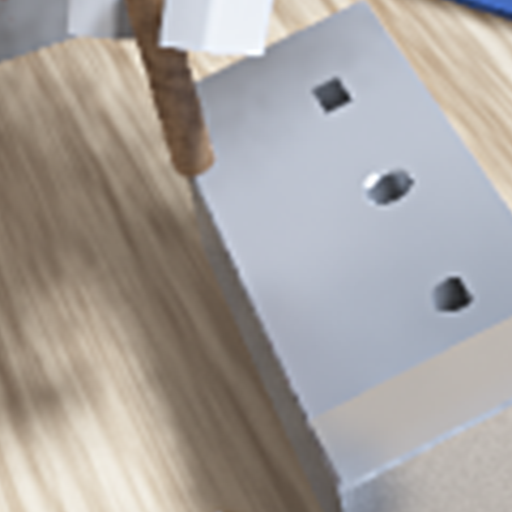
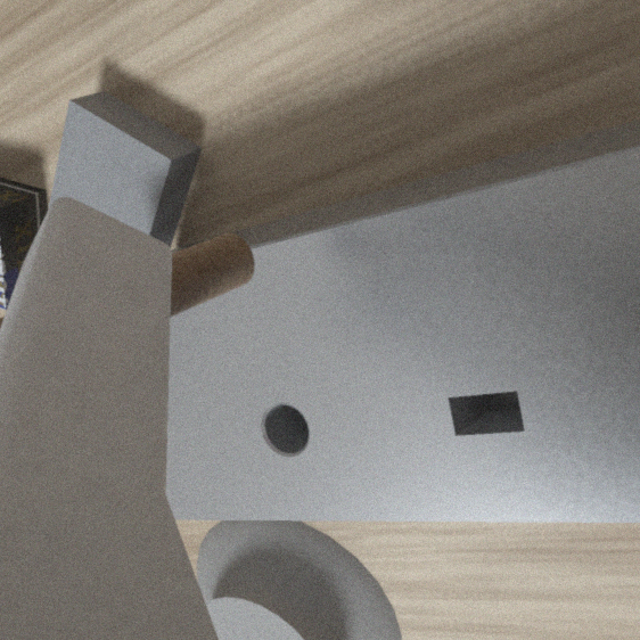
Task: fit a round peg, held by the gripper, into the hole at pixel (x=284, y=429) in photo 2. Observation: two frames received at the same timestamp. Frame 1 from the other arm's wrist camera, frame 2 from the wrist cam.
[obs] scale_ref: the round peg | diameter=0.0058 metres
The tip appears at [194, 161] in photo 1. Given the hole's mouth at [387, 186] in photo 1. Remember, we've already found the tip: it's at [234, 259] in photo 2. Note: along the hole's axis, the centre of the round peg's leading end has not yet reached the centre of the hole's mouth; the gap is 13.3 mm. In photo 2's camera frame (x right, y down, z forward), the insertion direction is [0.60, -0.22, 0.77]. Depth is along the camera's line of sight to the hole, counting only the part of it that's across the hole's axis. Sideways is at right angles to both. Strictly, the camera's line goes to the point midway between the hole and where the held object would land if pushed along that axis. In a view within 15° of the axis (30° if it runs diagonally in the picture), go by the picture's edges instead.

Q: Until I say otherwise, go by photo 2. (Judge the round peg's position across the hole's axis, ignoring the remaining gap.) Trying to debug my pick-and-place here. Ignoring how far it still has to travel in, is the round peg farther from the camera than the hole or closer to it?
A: Closer

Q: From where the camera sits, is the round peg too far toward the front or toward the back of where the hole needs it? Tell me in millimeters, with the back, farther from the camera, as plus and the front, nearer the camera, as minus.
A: -11 mm

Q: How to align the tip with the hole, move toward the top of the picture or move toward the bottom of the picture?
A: Down

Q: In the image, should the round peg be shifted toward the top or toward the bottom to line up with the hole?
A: Toward the bottom
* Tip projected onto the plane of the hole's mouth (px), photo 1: [229, 231]
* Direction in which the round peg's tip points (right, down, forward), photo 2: [0.70, -0.36, 0.61]
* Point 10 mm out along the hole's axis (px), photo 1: [365, 132]
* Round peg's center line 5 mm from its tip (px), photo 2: [201, 272]
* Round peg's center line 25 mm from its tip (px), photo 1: [155, 25]

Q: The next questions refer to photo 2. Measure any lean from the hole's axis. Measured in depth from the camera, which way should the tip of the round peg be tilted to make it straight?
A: Away from the camera

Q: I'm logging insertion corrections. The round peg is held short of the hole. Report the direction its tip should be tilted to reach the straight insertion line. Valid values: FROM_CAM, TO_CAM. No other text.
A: FROM_CAM
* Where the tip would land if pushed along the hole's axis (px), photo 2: [296, 248]
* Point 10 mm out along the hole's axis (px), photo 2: [241, 452]

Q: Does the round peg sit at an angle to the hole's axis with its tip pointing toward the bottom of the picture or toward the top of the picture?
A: Up

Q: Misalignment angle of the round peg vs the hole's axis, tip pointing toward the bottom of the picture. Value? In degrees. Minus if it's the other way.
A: -5.8
